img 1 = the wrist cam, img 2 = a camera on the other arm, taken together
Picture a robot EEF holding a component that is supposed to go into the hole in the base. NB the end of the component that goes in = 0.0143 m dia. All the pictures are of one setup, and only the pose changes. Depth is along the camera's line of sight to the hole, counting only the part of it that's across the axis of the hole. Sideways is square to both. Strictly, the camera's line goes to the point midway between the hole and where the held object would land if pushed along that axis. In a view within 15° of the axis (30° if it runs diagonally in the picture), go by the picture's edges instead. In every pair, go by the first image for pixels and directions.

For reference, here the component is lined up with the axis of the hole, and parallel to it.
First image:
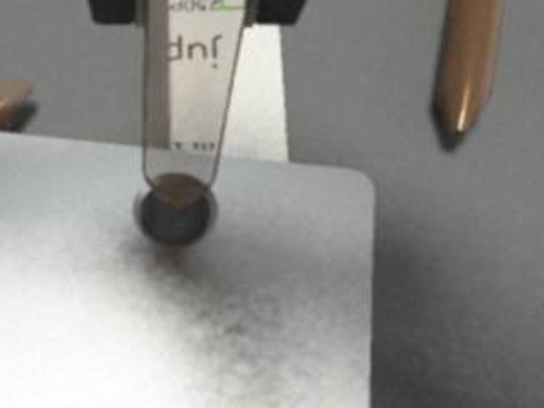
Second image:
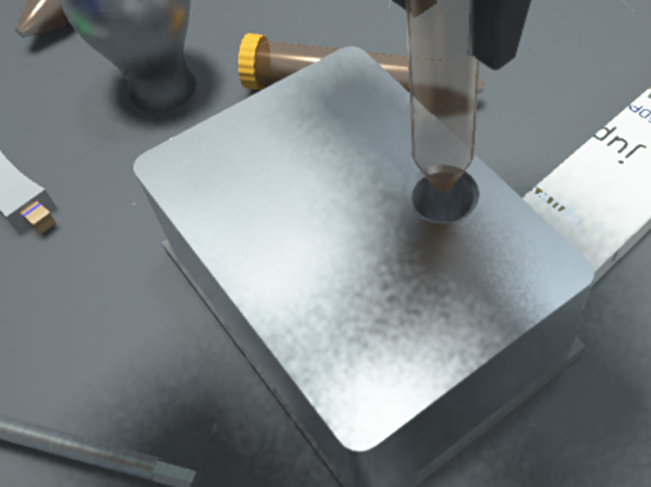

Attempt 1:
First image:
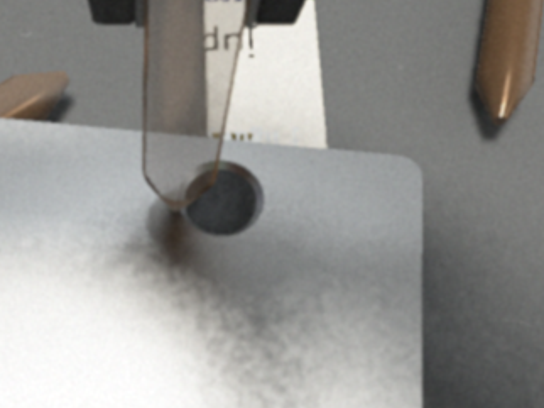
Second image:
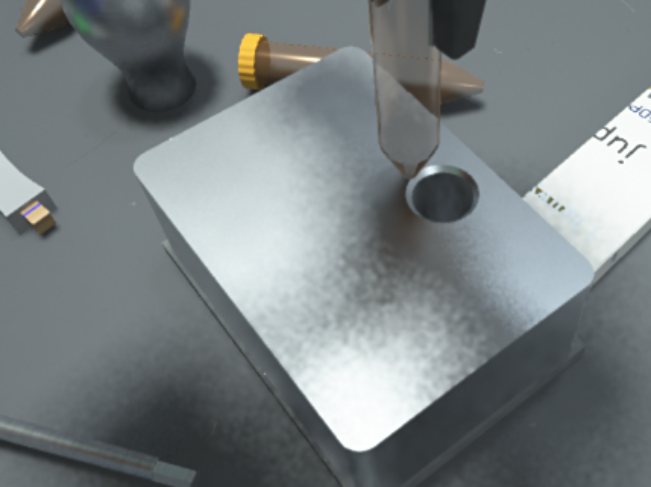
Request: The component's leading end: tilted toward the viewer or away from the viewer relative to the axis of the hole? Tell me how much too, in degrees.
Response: 0 degrees
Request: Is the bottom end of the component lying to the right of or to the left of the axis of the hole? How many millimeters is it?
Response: 9.1 mm left
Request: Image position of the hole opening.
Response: (221, 197)
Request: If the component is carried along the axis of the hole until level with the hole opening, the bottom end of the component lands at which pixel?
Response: (175, 206)

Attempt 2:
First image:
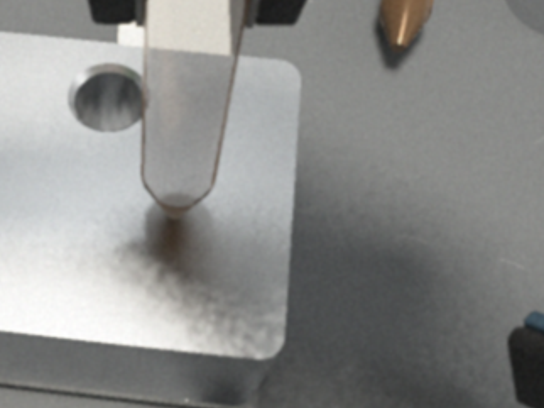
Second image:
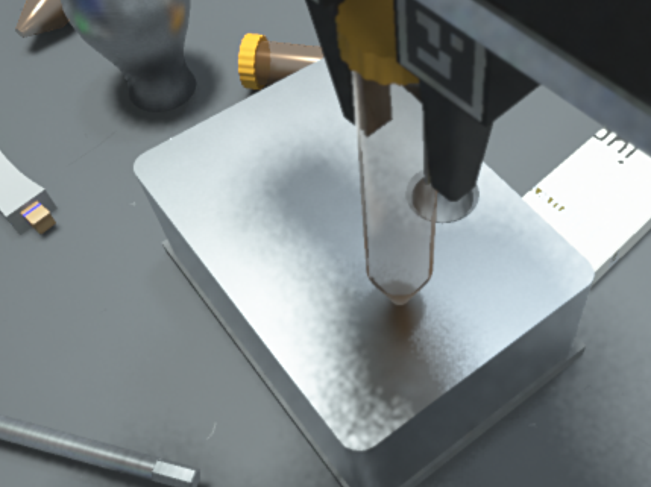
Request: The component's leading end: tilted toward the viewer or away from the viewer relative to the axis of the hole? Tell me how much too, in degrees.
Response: 2 degrees toward
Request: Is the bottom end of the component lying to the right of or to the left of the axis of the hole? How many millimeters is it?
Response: 14.1 mm right
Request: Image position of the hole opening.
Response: (108, 96)
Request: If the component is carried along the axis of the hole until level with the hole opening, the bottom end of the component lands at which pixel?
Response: (174, 211)

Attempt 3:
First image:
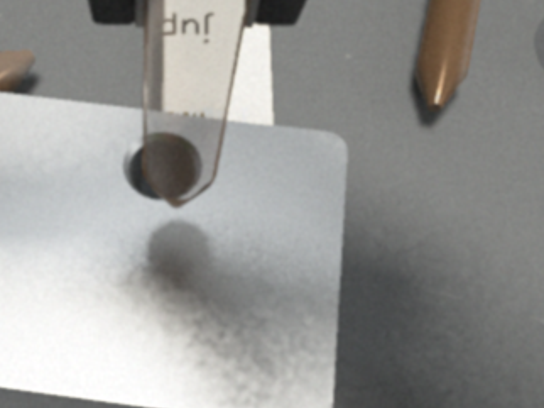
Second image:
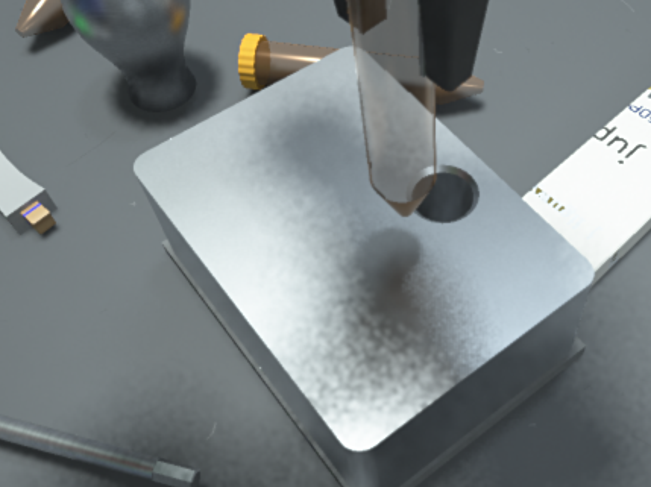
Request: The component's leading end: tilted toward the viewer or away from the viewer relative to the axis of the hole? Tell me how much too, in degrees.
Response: 1 degree away
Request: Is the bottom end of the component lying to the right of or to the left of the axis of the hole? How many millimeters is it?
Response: 3.6 mm right
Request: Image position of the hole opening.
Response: (162, 165)
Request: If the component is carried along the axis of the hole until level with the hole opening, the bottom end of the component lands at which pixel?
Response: (174, 224)

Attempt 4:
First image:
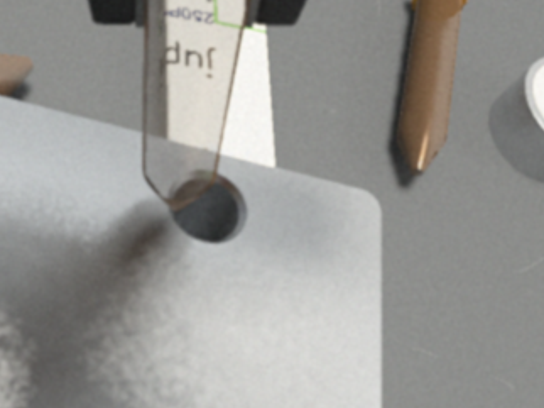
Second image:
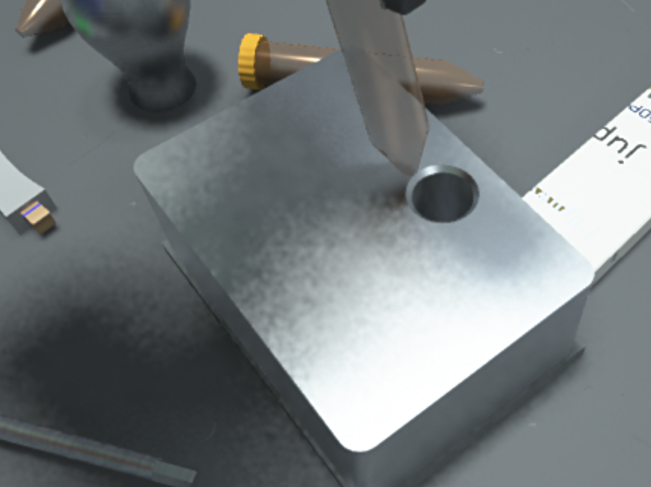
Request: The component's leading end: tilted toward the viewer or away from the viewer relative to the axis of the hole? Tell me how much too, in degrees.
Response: 7 degrees away
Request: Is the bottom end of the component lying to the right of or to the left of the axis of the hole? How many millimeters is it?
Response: 6.1 mm left
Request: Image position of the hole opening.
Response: (208, 206)
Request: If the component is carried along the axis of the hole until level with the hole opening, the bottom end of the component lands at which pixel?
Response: (171, 212)
